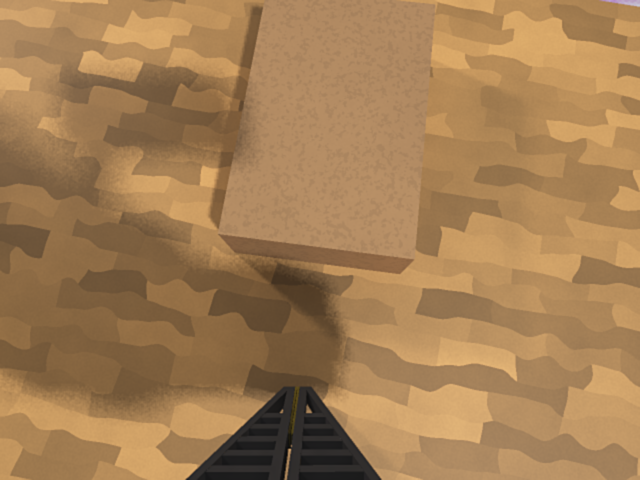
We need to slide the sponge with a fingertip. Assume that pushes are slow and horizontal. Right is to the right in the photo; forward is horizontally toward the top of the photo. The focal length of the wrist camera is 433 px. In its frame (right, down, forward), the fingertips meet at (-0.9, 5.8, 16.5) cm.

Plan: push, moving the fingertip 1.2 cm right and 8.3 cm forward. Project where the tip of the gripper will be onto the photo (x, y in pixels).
(327, 187)

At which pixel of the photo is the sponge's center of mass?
(333, 130)

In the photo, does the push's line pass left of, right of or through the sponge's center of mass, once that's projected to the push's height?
Through it

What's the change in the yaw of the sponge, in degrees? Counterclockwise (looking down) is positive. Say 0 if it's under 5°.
0

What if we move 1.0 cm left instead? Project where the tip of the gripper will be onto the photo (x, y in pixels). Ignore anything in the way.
(272, 393)

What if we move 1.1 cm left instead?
(269, 393)

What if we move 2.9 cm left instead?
(220, 393)

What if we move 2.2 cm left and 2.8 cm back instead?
(237, 473)
